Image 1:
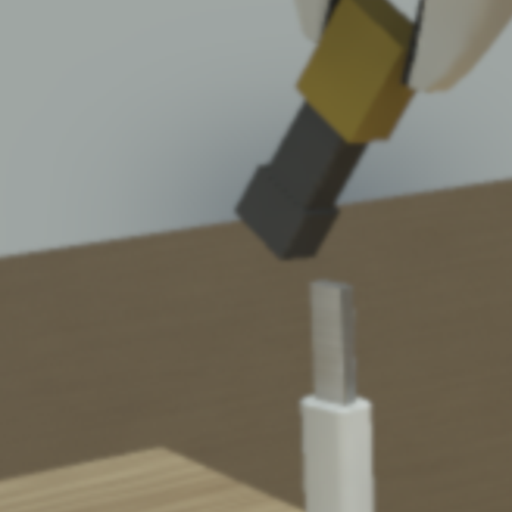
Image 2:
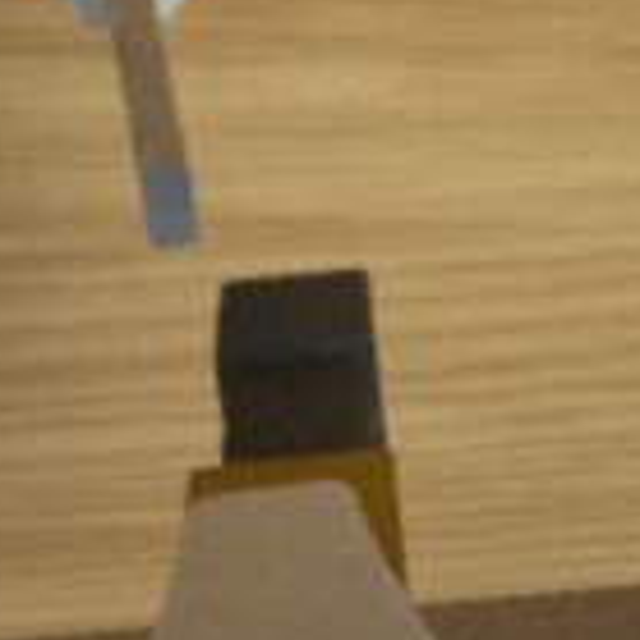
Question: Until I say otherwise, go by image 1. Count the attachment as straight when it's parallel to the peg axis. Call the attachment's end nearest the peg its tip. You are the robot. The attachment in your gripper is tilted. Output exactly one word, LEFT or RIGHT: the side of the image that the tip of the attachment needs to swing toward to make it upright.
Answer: RIGHT
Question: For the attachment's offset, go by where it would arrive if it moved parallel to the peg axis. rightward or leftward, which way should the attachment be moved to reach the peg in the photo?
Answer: rightward
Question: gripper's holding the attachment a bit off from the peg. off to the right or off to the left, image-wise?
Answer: to the left
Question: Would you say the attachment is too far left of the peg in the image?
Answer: Yes
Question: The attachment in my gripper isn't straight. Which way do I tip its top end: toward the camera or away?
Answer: Away from the camera.
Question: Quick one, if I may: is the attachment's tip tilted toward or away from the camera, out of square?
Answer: Away
